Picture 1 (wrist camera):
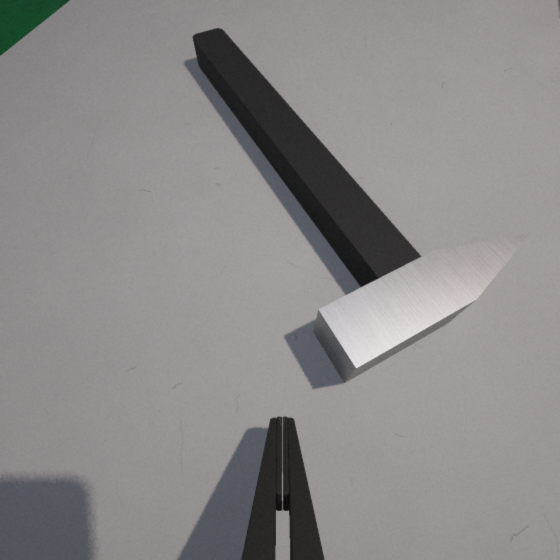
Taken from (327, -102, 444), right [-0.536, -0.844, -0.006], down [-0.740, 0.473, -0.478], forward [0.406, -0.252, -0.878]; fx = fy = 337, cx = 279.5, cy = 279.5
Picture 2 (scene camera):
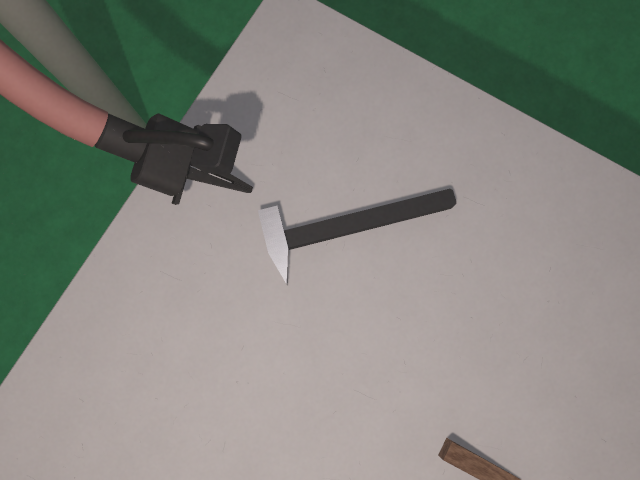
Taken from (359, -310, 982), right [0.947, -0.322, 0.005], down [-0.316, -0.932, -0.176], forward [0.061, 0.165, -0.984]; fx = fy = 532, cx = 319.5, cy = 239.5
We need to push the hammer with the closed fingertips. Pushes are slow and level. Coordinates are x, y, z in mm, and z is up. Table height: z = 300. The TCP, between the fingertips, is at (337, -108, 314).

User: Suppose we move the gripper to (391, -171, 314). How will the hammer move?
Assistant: It slides, and turns clockwise by about 25° (seen from above).

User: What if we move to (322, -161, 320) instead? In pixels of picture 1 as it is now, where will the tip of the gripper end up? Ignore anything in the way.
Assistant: (427, 375)

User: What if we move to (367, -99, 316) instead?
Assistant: (218, 366)

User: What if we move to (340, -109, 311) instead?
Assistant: (280, 417)

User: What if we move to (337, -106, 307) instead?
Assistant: (276, 430)

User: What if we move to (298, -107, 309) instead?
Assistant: (342, 540)
